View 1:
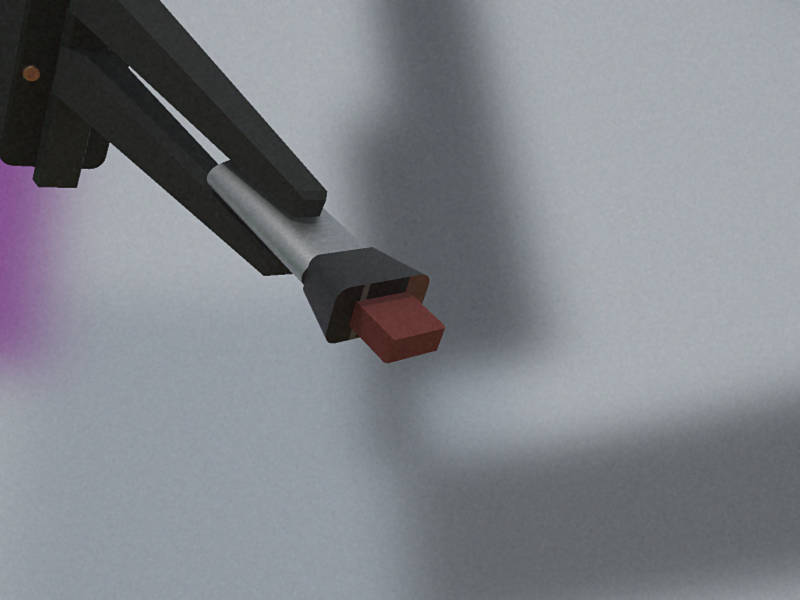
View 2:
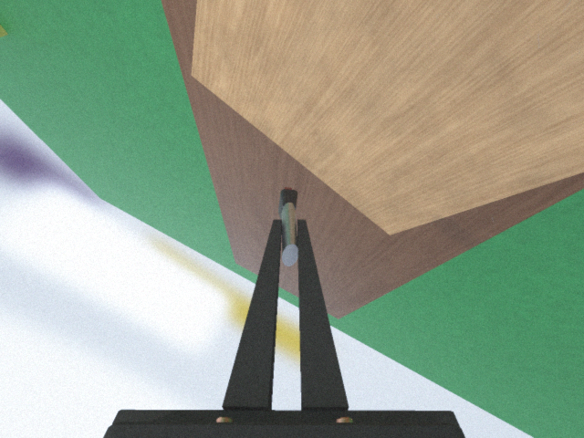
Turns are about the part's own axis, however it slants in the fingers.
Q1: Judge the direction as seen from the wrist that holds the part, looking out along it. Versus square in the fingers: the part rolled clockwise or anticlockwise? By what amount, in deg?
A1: Clockwise, 8°
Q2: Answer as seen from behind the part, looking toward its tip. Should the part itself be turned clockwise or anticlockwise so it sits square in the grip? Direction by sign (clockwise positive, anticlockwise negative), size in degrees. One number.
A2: -8
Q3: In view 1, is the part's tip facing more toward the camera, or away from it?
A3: Toward
